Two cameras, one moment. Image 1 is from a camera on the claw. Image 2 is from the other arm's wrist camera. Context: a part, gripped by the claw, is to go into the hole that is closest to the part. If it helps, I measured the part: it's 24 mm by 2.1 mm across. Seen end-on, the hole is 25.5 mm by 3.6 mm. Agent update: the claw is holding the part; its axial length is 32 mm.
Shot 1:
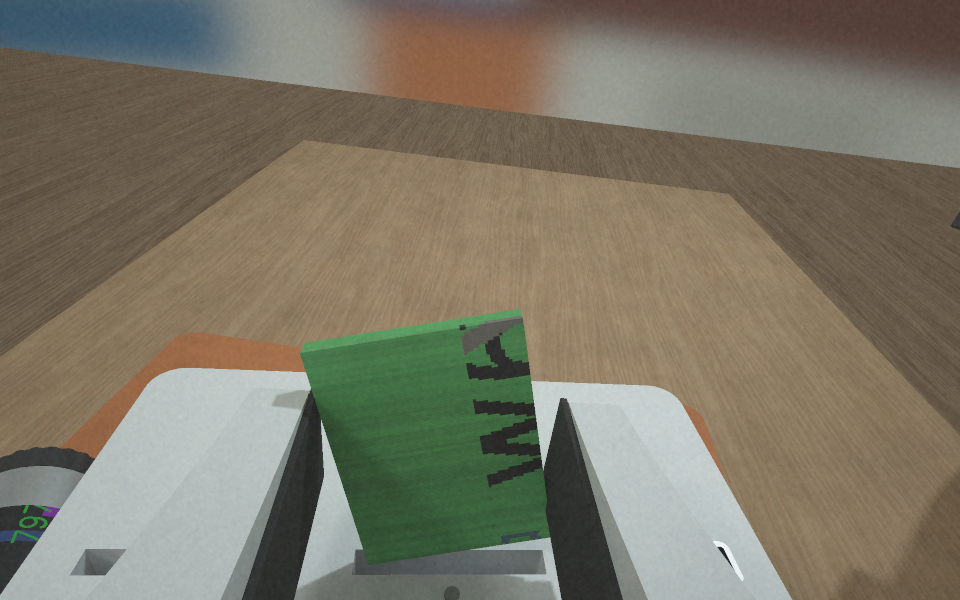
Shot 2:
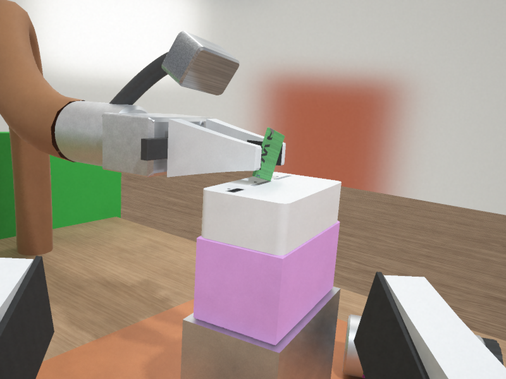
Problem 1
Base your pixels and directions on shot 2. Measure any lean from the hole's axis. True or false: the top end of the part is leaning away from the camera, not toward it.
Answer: True
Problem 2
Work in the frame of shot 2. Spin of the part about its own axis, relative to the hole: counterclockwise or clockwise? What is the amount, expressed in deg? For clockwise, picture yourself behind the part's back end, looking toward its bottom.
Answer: 1 degree clockwise
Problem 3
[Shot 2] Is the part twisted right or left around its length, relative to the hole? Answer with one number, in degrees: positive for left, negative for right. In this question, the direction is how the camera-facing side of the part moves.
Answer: 1
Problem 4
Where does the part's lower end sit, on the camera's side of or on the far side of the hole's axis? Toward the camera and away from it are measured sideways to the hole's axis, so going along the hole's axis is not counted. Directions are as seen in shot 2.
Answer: camera's side
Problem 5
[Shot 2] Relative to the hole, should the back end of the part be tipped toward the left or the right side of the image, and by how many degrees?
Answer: Toward the left side, 14 degrees
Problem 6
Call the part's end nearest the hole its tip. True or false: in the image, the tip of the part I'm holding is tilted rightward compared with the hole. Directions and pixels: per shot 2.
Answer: False
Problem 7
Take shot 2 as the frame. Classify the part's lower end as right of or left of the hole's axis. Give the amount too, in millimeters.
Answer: 0.2 mm left
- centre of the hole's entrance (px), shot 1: [451, 561]
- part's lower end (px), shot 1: [460, 545]
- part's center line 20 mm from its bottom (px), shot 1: [431, 420]
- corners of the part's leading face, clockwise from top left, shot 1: [370, 553], [549, 525], [552, 538], [368, 566]
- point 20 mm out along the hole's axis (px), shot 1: [464, 455]
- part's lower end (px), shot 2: [261, 178]
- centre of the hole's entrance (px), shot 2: [261, 183]
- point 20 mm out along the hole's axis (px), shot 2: [263, 152]
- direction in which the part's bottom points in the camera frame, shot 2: [-0.30, 0.95, 0.04]
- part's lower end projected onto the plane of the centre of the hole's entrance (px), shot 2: [261, 183]
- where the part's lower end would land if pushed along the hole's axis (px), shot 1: [458, 560]
